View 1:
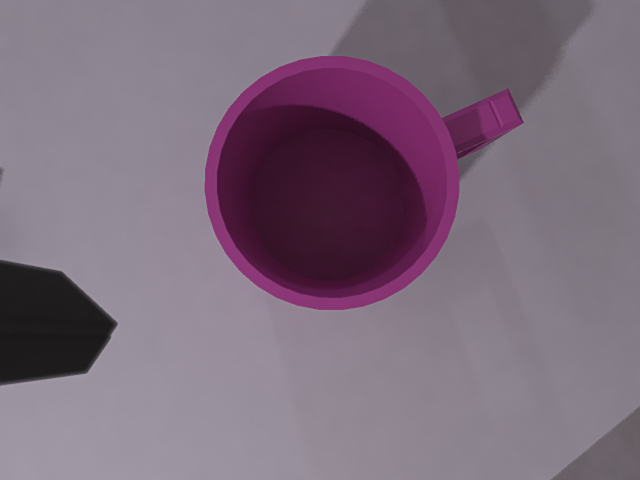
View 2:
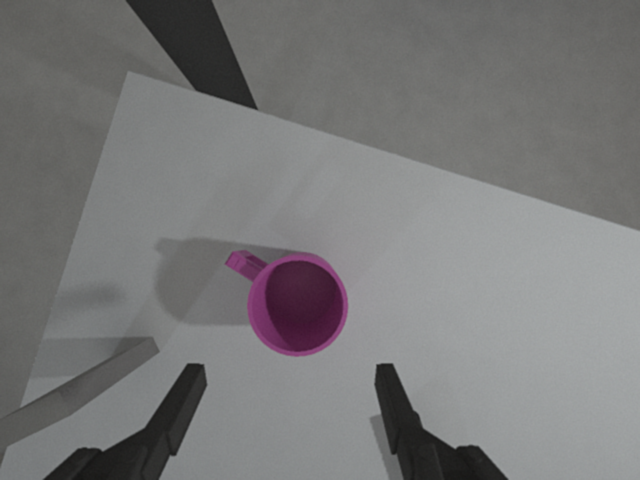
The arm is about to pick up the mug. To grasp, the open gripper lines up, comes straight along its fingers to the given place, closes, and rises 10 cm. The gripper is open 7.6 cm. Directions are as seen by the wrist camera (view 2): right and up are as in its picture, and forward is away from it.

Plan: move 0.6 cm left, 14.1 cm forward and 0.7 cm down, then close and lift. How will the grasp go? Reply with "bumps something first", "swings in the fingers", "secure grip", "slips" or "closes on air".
secure grip

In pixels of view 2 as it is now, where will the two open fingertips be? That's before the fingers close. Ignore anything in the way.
(260, 309) and (339, 309)

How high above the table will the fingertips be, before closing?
0.8 cm

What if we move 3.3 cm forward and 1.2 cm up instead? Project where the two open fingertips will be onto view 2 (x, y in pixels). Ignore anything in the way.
(230, 324) and (363, 324)

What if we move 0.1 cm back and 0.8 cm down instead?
(205, 391) and (375, 391)
